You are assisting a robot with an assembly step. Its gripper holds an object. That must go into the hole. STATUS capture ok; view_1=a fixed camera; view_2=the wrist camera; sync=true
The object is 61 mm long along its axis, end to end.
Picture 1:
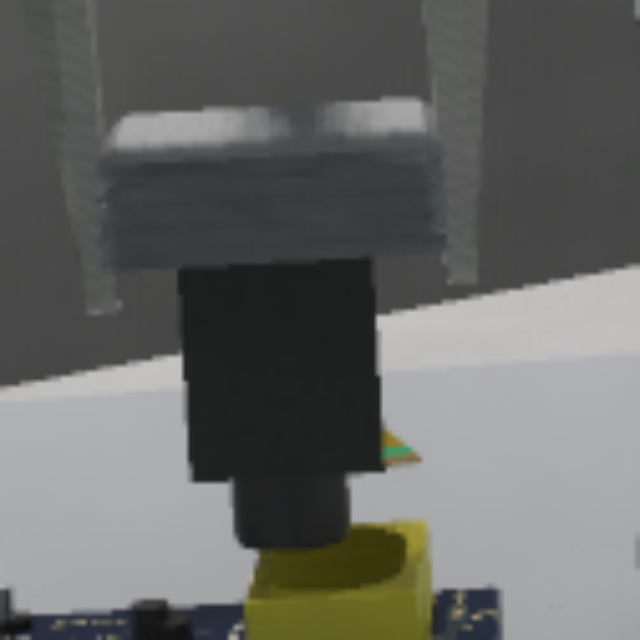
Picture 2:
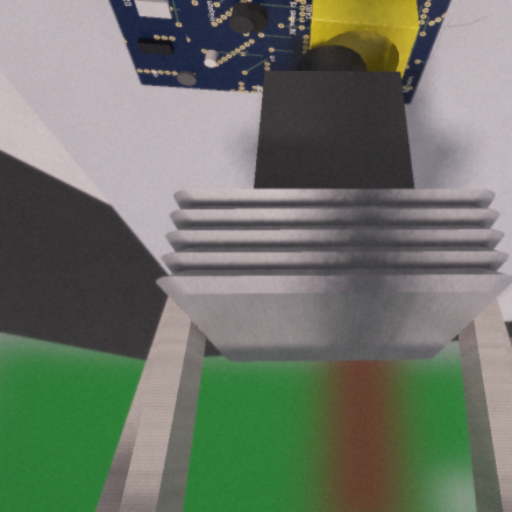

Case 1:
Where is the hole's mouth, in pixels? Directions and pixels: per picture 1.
(338, 559)
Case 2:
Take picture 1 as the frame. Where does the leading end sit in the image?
(293, 527)
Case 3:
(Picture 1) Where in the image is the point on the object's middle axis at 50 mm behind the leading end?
(274, 202)
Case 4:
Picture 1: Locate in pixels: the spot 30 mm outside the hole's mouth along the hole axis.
(321, 365)
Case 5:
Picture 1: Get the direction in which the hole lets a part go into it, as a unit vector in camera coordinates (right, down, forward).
[0.08, 0.99, 0.08]
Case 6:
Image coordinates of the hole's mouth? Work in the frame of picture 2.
(355, 76)
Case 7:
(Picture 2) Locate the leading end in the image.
(330, 85)
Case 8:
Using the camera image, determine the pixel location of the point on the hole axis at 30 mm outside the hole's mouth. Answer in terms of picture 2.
(356, 175)
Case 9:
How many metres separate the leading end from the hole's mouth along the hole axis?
0.0049 m
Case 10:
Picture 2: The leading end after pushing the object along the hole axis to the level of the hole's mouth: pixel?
(331, 70)
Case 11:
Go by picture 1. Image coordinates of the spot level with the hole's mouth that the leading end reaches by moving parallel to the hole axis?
(295, 558)
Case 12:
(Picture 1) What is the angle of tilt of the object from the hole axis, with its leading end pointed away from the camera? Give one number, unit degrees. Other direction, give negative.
-2
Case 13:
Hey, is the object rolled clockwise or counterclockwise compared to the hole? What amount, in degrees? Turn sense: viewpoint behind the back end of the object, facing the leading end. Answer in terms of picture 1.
Counterclockwise, 4 degrees
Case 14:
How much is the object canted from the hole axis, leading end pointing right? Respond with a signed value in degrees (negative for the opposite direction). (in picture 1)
-2
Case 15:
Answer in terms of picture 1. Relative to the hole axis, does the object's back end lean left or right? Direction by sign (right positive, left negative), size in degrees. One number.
2
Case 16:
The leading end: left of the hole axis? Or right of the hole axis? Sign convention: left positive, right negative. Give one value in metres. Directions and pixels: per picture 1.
0.0064
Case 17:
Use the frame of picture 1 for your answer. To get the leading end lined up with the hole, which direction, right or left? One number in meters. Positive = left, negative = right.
-0.0064
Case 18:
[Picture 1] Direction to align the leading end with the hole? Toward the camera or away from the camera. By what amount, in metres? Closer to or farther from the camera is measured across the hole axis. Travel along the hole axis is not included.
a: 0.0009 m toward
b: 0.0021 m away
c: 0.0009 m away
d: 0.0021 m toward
d
